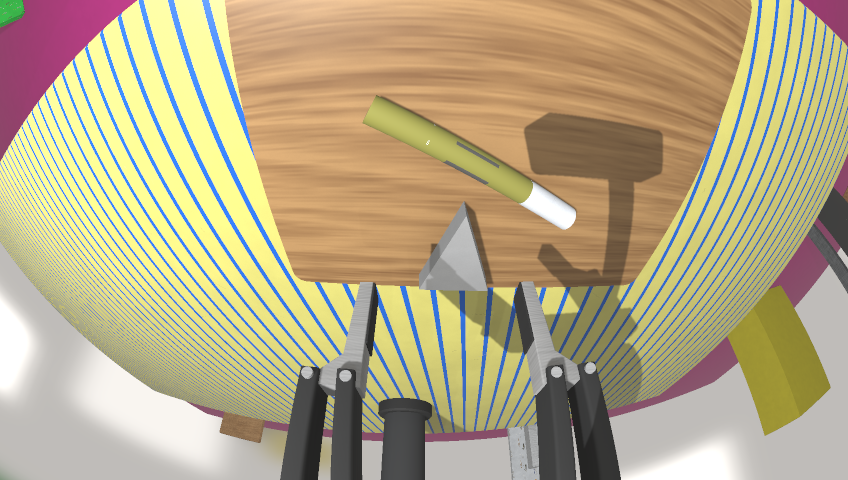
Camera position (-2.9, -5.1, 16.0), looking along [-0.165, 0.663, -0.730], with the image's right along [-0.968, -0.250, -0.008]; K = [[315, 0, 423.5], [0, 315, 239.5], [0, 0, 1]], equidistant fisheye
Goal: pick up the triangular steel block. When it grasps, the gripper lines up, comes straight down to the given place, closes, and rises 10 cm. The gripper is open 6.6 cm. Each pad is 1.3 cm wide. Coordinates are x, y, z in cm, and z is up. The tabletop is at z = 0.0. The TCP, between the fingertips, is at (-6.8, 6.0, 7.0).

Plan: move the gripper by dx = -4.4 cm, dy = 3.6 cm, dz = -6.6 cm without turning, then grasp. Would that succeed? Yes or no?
No
